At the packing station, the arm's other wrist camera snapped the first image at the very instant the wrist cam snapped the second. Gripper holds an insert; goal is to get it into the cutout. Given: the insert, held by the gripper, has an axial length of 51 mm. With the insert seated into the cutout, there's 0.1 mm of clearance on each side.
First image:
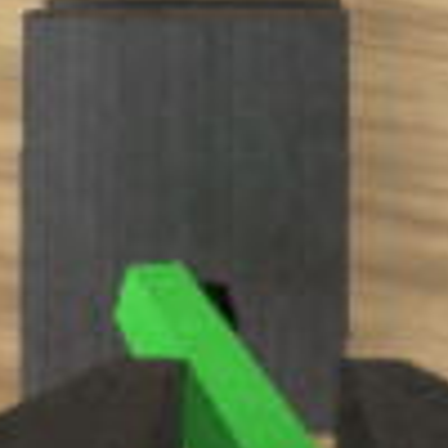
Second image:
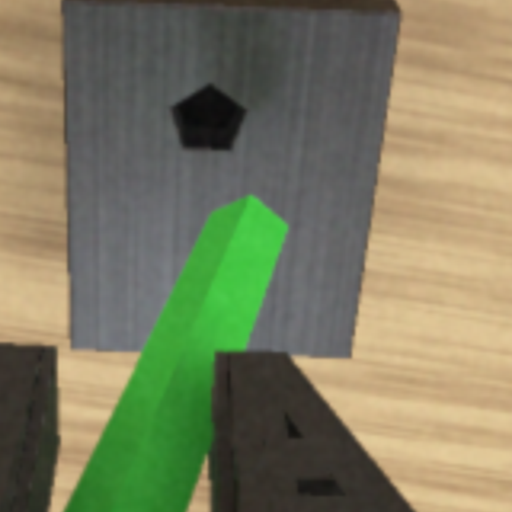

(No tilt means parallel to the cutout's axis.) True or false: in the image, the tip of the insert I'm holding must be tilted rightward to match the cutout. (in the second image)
False

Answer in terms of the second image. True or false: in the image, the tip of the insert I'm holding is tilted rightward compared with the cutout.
True

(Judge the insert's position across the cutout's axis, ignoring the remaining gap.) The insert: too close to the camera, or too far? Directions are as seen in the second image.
Too far

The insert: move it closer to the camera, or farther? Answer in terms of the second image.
Closer

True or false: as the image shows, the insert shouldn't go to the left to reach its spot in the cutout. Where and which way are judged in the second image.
False

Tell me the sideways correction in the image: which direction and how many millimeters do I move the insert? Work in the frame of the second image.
Left, 3.3 mm

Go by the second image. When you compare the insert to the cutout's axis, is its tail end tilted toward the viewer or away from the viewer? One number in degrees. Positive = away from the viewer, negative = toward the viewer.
-1
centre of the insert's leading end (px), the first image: (154, 298)
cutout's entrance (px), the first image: (202, 316)
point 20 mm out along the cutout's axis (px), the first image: (193, 390)
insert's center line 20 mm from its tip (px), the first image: (201, 372)
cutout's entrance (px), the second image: (208, 121)
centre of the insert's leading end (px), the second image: (248, 230)
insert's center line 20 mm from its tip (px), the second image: (197, 353)
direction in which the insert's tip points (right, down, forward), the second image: [0.26, -0.47, 0.84]
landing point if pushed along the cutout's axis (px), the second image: (242, 171)
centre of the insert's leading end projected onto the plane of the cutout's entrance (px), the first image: (163, 261)
